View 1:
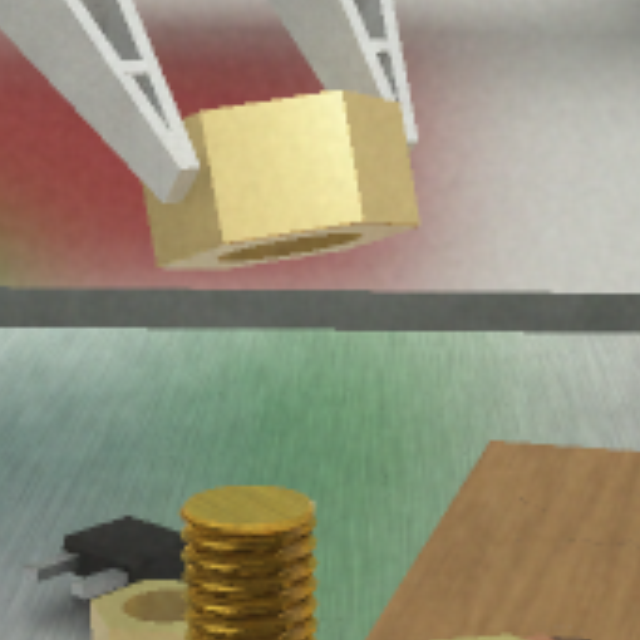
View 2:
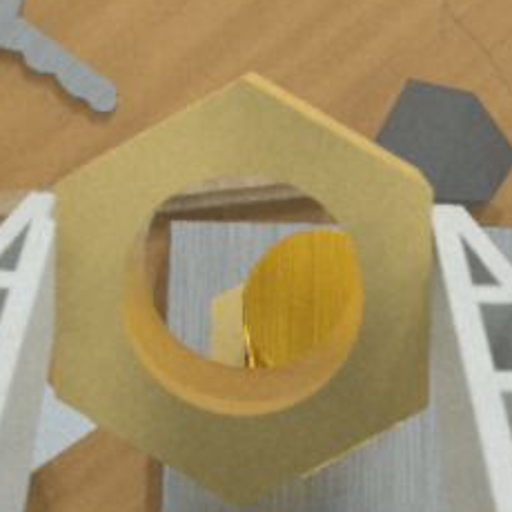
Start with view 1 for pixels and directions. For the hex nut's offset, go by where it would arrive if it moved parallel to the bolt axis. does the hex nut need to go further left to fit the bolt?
yes
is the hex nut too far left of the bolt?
no
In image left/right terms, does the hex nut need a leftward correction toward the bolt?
Yes
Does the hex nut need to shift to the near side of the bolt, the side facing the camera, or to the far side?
near
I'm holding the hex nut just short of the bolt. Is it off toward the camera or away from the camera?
It's off away from the camera.
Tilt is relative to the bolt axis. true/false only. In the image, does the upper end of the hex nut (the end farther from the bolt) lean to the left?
true
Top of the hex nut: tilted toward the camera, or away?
Away
